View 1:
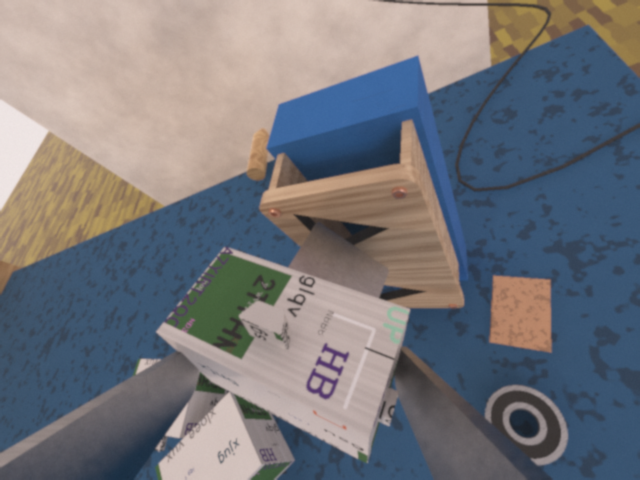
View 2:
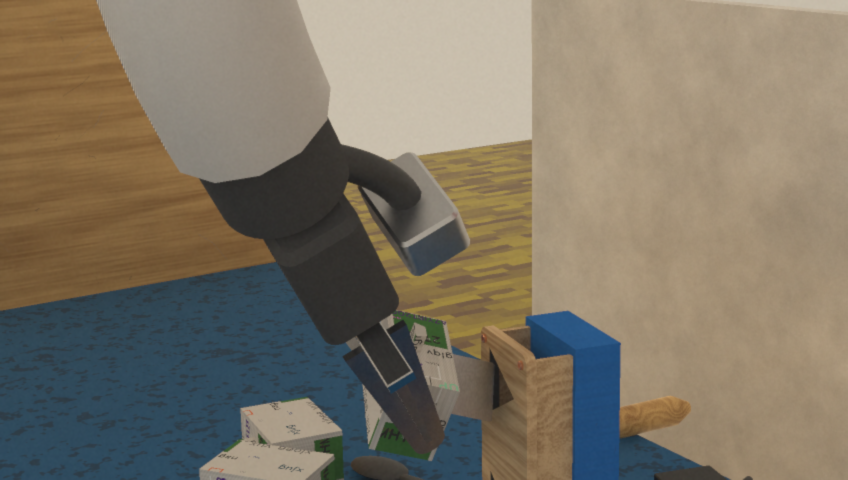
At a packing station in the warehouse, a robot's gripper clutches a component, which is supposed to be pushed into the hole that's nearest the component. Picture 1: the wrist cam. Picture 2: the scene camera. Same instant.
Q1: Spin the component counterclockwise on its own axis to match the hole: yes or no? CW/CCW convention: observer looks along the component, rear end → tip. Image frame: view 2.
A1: yes
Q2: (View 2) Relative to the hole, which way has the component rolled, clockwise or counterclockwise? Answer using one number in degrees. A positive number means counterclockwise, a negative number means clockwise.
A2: -18
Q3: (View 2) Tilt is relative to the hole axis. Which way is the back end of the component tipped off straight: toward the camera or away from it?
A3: The back end is tipped away from the camera.
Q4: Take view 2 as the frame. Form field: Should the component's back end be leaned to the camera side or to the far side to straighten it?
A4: The back end should be leaned 3° to the camera side.
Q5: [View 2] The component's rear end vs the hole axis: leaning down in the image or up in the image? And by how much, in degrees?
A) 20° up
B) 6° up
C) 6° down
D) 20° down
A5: A
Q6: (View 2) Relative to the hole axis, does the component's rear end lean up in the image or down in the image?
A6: up
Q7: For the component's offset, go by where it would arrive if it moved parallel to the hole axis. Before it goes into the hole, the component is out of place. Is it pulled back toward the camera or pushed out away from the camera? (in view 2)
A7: Pushed out
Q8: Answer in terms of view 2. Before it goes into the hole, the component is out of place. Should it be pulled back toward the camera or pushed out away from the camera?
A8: Pulled back
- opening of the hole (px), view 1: (338, 233)
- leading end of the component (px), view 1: (343, 254)
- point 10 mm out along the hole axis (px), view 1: (334, 258)
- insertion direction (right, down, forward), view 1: [0.14, -0.89, 0.44]
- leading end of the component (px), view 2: (487, 399)
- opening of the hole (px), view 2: (497, 385)
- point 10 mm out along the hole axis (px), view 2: (478, 388)
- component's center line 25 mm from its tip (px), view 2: (437, 389)
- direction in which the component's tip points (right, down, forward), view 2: [0.95, 0.23, 0.23]
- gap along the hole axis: 6 mm
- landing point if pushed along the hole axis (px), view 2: (497, 397)
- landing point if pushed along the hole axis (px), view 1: (345, 241)
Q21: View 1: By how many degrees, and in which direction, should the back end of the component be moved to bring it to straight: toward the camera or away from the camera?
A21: 11°, away from the camera
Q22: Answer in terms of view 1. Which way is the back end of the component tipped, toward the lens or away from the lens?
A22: Toward the lens
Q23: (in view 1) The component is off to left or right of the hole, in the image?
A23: Right
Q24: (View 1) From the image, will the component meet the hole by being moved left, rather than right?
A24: Yes
